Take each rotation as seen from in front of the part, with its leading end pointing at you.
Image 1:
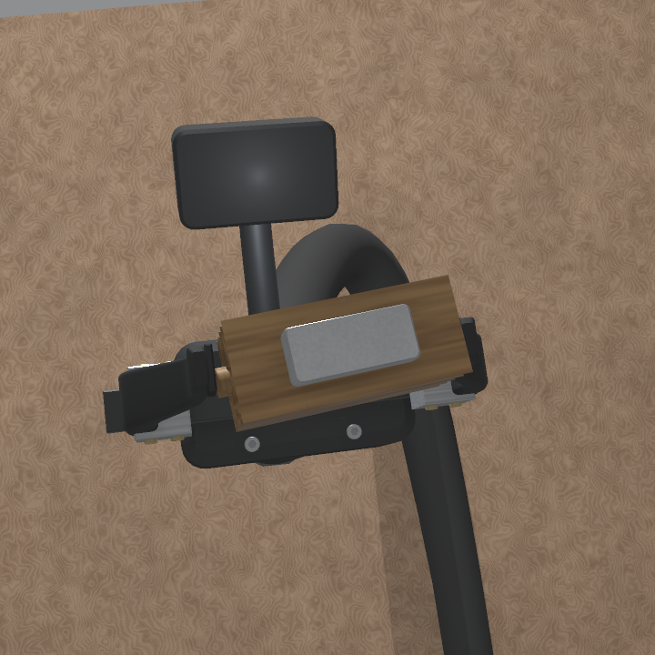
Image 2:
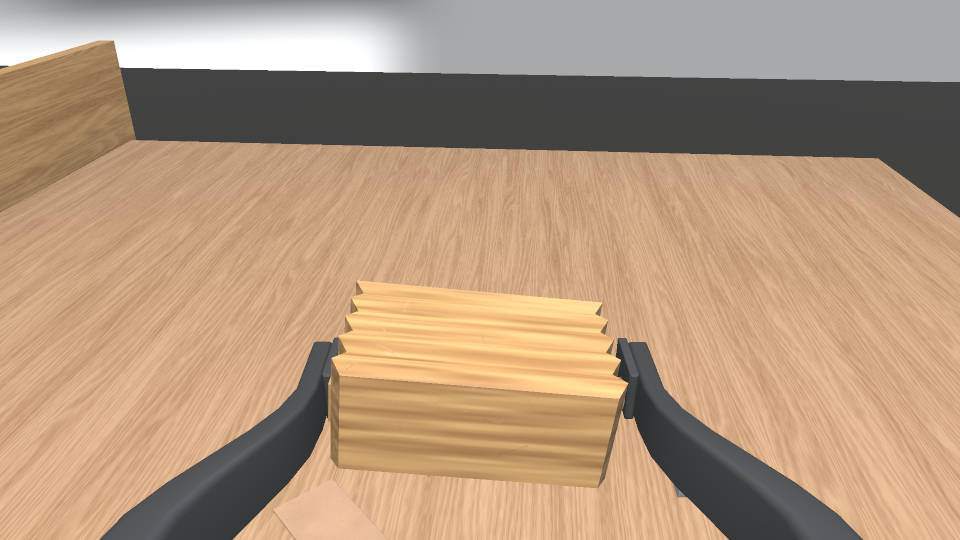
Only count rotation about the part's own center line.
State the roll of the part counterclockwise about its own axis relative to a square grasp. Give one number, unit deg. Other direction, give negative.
+5.8
